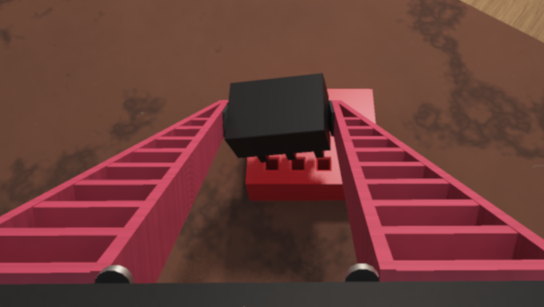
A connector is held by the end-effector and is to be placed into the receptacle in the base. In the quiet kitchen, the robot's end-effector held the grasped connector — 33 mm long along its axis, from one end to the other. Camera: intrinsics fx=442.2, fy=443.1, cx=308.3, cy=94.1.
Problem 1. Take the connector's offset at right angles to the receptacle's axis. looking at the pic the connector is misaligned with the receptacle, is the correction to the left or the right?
to the right
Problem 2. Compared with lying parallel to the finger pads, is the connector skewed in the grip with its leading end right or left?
Right
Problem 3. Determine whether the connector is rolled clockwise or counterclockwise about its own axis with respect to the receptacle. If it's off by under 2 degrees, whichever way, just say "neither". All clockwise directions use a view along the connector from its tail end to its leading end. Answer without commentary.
neither
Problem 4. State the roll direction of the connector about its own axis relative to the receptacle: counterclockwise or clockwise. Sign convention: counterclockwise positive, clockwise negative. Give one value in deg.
0.1
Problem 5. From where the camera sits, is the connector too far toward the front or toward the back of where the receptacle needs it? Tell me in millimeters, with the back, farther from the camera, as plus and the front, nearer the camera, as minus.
-3 mm
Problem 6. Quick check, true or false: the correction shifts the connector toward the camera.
False
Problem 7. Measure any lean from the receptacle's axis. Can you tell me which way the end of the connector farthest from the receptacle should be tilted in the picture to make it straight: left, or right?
Right
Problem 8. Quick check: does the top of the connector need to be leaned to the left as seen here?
No.
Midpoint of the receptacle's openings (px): [297, 152]
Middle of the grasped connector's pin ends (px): [292, 143]
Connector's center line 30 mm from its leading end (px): [276, 108]
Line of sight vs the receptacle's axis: 25.3 degrees
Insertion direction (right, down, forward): [-0.01, 0.54, 0.84]
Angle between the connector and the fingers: 47.7 degrees
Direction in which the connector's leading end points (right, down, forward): [0.17, 0.53, 0.83]
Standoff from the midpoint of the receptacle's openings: 15 mm
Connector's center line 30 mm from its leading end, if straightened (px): [291, 108]
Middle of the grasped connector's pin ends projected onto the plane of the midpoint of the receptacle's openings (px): [293, 157]
